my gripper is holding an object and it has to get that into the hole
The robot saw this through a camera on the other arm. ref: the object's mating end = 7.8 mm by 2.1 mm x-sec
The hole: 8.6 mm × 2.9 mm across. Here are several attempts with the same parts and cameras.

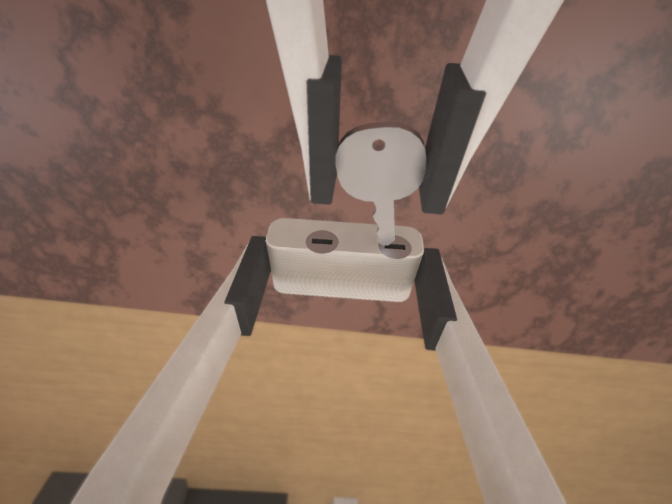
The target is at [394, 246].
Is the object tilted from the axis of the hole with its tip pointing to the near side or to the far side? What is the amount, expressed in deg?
far side, 7 deg
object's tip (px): [385, 243]
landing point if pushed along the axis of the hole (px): [384, 246]

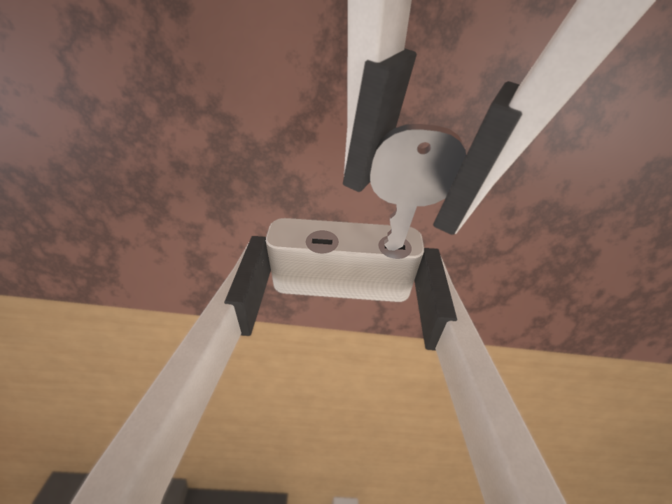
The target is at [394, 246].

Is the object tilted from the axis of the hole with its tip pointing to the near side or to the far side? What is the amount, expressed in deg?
far side, 4 deg
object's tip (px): [391, 248]
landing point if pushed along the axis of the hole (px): [390, 251]

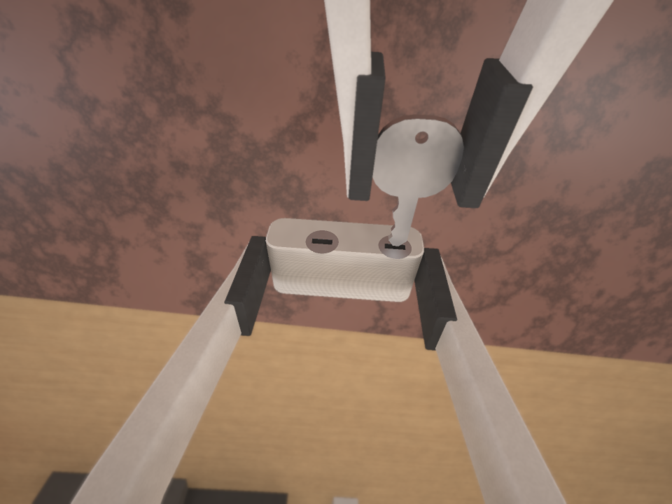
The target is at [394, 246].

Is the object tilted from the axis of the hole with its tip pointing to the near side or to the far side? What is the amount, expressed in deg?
0 deg
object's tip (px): [395, 244]
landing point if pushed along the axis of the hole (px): [394, 246]

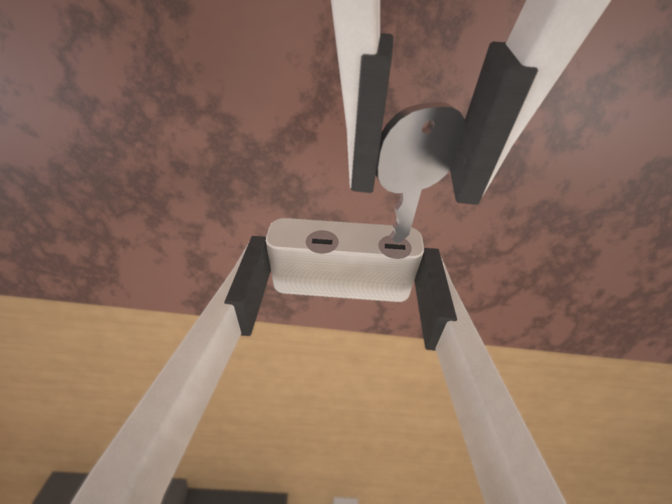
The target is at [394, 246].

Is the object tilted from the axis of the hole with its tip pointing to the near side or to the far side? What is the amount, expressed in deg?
far side, 1 deg
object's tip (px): [397, 240]
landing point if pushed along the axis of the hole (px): [394, 251]

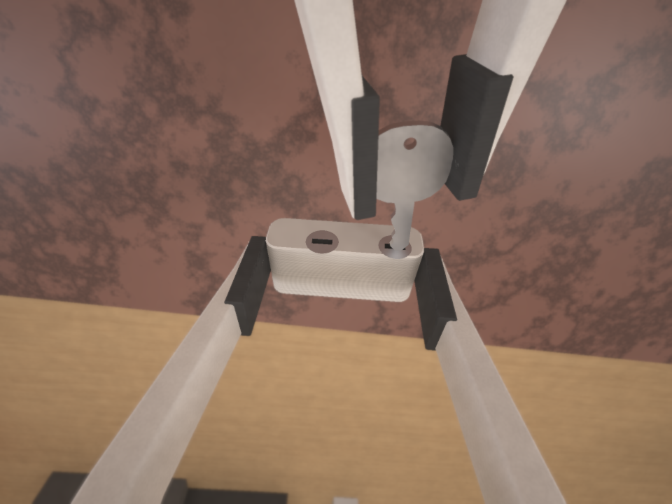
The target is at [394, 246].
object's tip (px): [397, 248]
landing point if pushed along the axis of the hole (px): [397, 249]

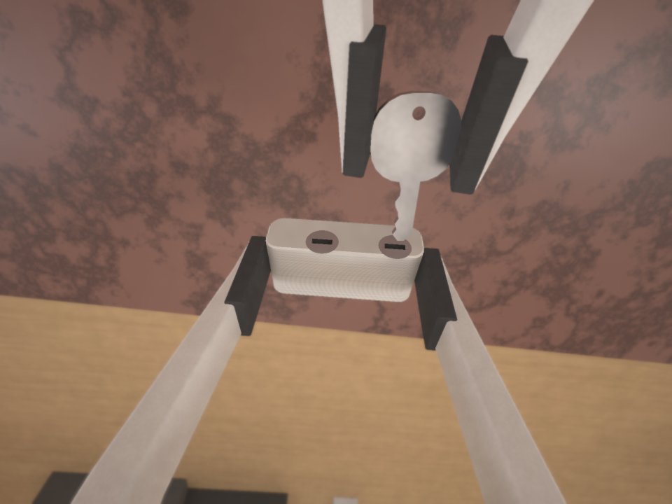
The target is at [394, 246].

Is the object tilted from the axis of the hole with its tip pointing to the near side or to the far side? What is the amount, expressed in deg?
near side, 9 deg
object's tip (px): [400, 239]
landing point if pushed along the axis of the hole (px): [397, 251]

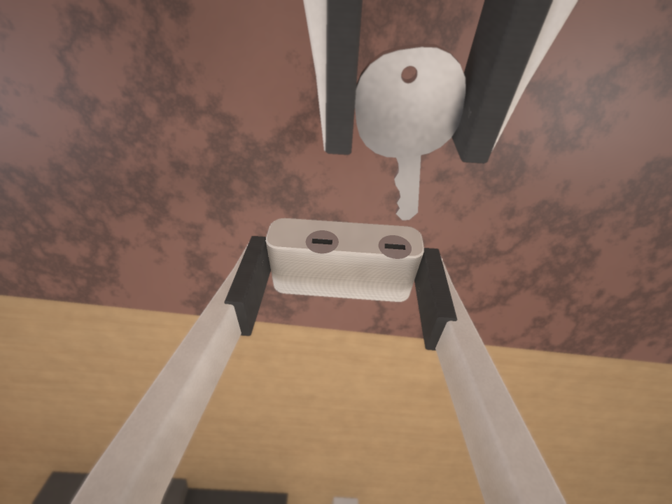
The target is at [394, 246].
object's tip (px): [405, 218]
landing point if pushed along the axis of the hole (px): [395, 258]

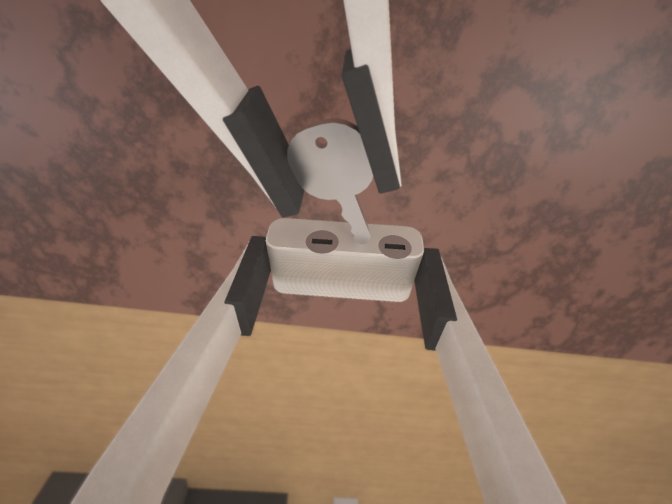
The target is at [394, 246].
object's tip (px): [363, 242]
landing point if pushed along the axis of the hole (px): [363, 243]
